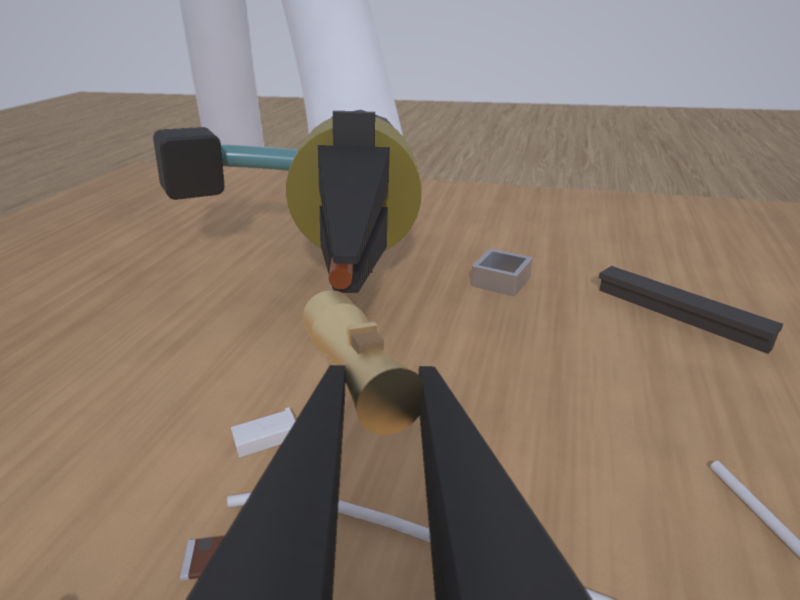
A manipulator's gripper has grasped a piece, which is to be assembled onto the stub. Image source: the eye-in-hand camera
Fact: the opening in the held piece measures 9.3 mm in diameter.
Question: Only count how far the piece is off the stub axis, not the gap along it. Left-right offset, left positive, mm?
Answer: 3 mm
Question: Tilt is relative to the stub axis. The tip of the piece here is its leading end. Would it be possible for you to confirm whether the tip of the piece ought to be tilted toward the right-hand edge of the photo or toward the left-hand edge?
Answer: It ought to be tilted toward the right-hand edge.
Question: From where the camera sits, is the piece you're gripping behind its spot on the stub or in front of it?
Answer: Behind
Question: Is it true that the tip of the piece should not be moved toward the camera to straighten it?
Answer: No
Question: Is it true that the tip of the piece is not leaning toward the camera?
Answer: Yes
